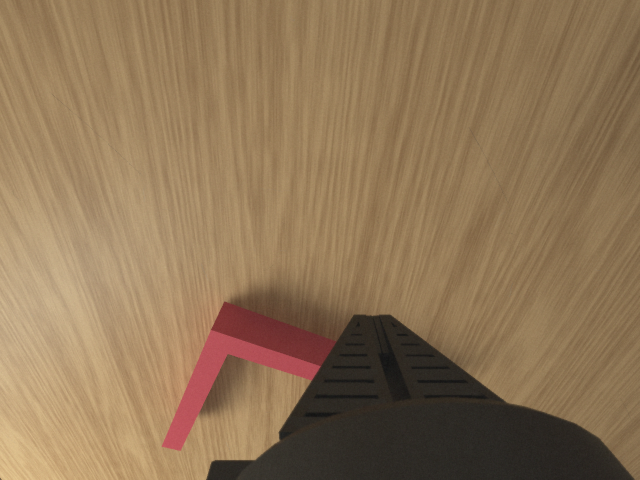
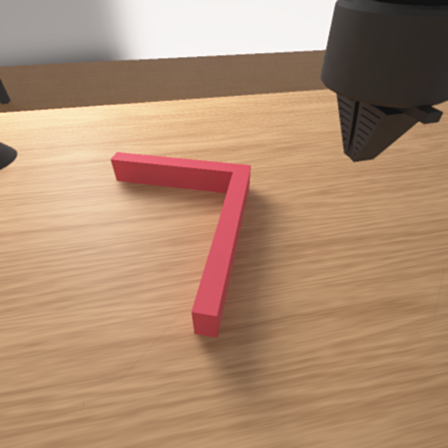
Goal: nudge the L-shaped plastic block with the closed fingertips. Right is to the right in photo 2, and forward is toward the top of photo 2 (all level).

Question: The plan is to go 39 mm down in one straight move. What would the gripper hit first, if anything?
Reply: Nothing
